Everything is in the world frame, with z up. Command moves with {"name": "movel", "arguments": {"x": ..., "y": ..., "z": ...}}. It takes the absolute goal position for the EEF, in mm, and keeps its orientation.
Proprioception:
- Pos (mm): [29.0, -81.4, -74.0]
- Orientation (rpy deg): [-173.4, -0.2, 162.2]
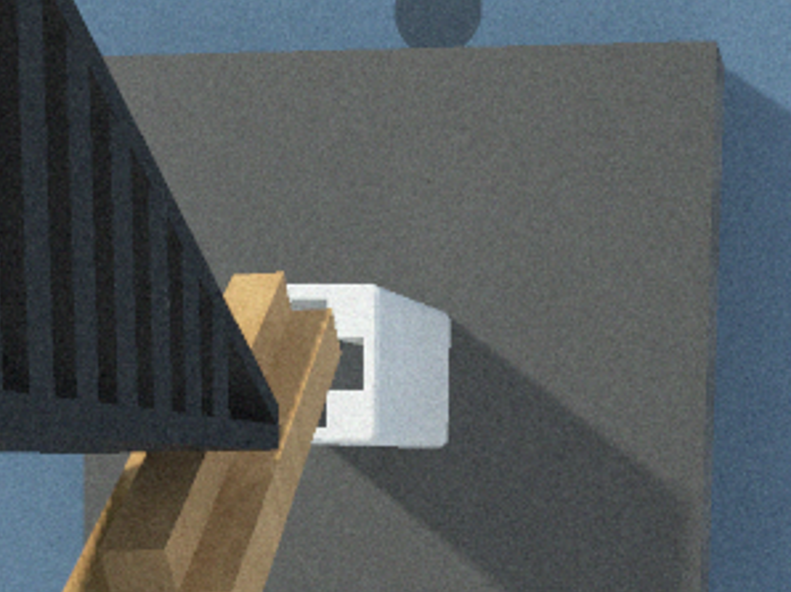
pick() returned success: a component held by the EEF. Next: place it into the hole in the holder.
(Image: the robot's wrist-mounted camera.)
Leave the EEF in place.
{"name": "movel", "arguments": {"x": 29.0, "y": -81.4, "z": -74.0}}
